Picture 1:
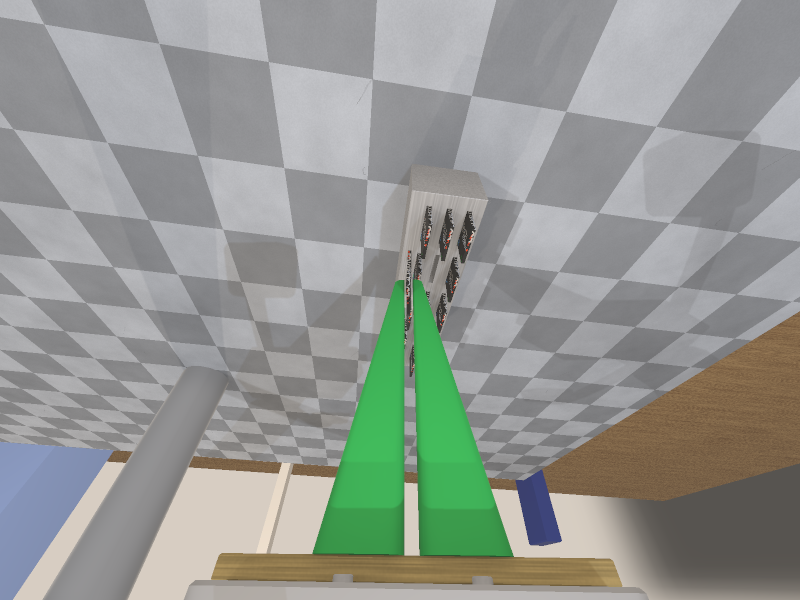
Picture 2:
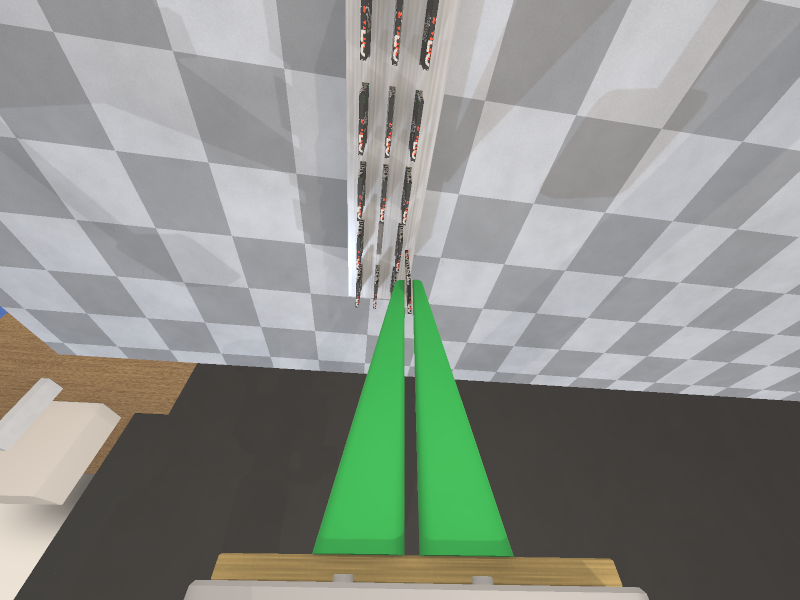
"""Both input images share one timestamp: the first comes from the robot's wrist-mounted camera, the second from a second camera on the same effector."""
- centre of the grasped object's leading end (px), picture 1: (409, 265)
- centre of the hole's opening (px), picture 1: (434, 269)
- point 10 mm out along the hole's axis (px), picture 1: (434, 278)
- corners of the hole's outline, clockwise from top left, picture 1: (435, 254), (440, 255), (432, 282), (428, 282)
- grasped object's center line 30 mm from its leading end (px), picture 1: (408, 298)
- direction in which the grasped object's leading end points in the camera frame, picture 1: [0.05, -0.71, 0.71]
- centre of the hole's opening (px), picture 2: (380, 238)
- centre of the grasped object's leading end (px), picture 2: (406, 265)
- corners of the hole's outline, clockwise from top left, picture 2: (378, 220), (384, 221), (381, 254), (376, 254)
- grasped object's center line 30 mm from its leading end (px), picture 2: (409, 297)
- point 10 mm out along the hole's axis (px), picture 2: (379, 247)
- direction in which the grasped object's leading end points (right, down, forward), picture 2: [-0.03, -0.71, 0.71]
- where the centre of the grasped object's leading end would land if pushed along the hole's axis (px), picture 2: (406, 254)
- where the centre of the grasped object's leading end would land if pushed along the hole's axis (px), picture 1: (410, 254)

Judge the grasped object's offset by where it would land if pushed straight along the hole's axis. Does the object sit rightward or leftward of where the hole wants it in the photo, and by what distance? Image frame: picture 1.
Leftward, 16.1 mm

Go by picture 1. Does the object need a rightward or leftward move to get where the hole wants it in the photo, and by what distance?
Rightward, 16.1 mm

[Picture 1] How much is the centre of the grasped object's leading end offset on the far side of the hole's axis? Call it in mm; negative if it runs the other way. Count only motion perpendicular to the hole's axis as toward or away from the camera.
-13.9

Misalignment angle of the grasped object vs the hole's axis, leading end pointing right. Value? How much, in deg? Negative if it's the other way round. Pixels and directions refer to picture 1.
1

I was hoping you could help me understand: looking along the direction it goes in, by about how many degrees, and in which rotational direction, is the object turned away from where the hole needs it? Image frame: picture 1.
9° counterclockwise
